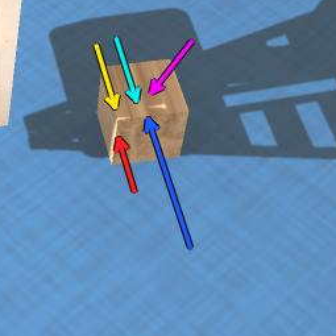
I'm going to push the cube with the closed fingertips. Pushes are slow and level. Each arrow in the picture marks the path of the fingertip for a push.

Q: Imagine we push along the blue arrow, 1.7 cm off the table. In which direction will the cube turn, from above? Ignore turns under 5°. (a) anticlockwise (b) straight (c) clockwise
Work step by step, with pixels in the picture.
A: The push goes from (190, 246) to (148, 119).
In the picture, it goes mostly up.
The center of mass is at (140, 112). Projected to the push's height, it's at (142, 99).
The push's line passes through the center of mass.
Pushing up, through the center of mass, slides it with almost no turn.
Answer: b
